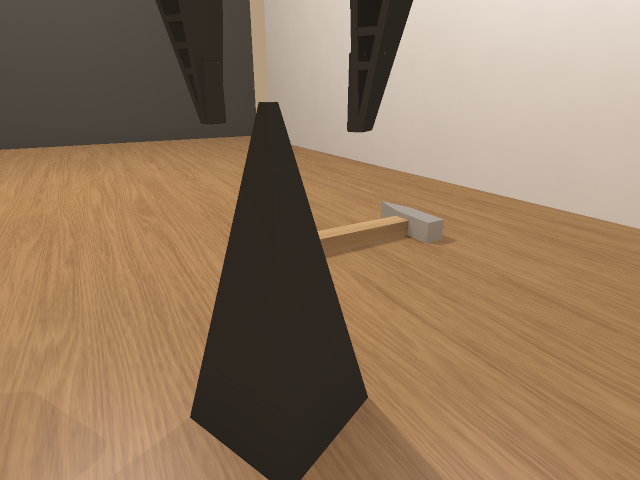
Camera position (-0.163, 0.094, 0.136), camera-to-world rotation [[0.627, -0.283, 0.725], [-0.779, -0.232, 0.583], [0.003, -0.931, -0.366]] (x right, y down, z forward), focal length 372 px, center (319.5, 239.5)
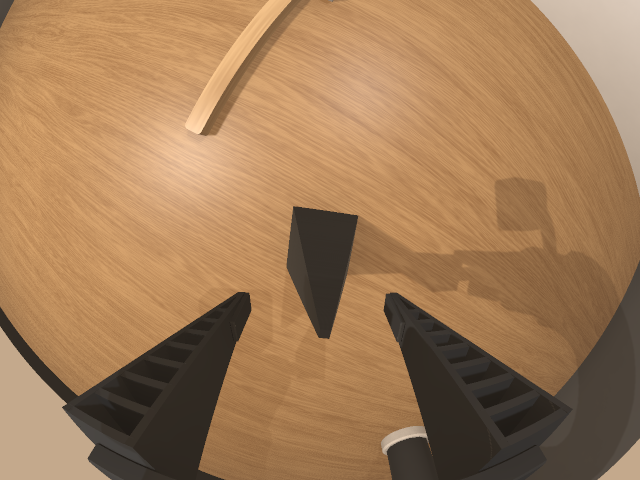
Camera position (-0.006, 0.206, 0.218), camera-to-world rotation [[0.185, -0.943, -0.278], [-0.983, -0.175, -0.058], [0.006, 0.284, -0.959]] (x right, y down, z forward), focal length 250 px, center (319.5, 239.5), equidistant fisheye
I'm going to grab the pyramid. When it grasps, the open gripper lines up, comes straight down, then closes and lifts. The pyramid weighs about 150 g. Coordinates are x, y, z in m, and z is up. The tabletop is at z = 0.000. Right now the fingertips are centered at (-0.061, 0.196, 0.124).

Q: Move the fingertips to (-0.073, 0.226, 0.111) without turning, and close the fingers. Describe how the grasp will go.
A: A finger hits the pyramid on the way in.

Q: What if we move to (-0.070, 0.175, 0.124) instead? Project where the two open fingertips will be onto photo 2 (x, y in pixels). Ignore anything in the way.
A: (294, 326) and (417, 322)

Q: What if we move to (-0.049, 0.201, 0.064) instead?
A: (267, 236) and (358, 237)
